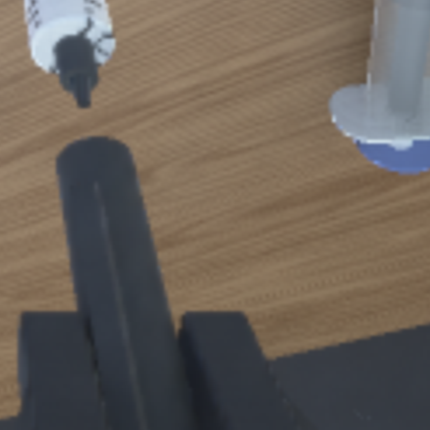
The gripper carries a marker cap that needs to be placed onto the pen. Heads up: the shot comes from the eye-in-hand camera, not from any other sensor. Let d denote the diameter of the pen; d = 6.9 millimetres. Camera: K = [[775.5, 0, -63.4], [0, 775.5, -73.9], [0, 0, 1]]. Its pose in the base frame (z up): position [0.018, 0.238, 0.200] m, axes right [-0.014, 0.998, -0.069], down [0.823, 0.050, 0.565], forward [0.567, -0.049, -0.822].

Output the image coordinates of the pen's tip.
[84, 104]
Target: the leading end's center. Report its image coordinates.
[93, 159]
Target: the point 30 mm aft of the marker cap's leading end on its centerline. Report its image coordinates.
[135, 375]
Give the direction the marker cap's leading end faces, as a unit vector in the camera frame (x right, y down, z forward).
[0.00, -0.59, 0.81]
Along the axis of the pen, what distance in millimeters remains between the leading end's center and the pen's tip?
9.4 mm
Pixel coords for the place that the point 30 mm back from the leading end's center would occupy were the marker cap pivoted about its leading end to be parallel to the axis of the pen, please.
[135, 375]
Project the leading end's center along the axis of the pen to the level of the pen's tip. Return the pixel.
[83, 109]
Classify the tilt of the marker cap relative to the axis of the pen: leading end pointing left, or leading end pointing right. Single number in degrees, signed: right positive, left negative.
0
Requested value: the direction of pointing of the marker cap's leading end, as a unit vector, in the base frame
[-0.03, -0.07, -1.00]
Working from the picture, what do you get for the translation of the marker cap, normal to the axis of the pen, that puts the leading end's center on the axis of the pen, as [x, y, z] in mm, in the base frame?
[-1.2, -0.1, 0.0]
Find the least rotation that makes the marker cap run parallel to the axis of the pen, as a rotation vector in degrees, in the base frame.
[0, 0, 0]
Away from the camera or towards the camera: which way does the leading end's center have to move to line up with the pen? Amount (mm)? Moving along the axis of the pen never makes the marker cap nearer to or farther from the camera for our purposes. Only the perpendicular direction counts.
Towards, 1.2 mm
